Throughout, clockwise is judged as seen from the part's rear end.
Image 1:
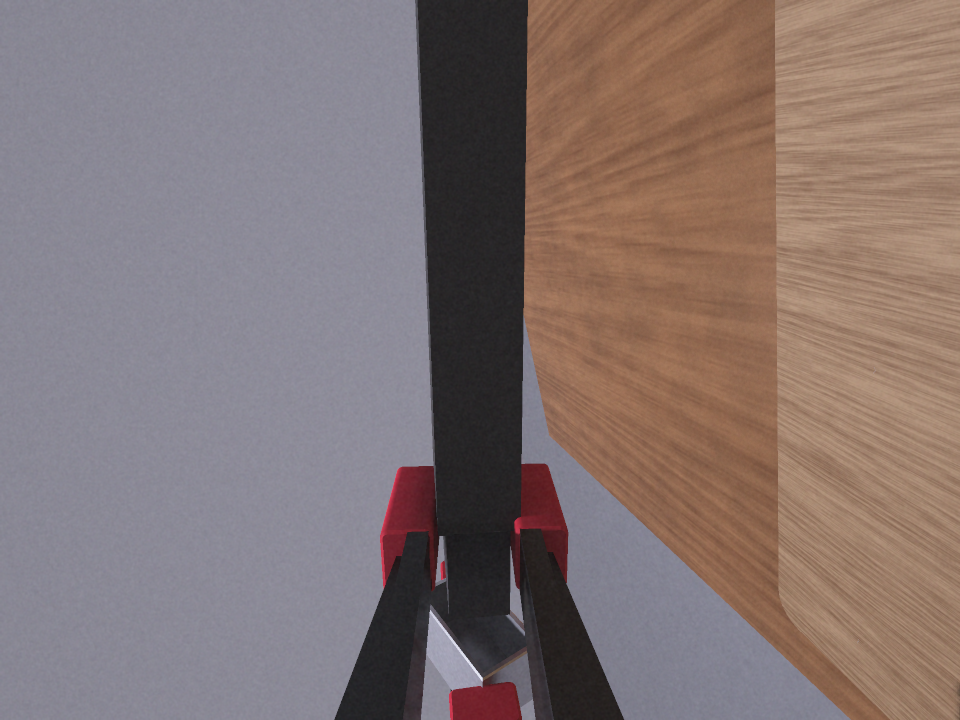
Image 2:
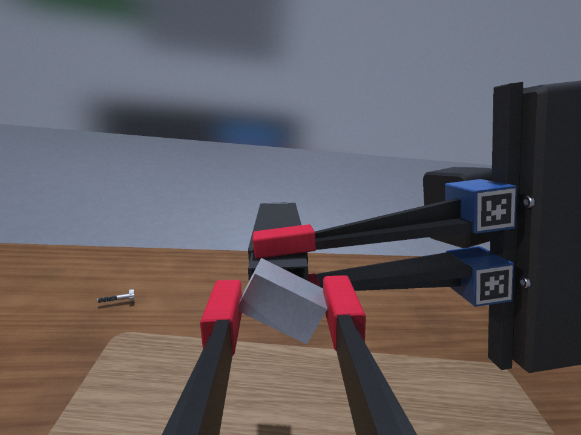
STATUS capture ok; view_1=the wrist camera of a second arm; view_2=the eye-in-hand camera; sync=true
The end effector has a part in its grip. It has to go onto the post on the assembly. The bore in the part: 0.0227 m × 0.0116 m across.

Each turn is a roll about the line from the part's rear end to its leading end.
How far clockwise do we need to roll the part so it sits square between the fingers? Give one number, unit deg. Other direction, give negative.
-28
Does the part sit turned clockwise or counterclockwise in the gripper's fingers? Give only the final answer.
clockwise
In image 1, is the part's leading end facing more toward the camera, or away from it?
toward
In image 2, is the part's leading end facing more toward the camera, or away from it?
away
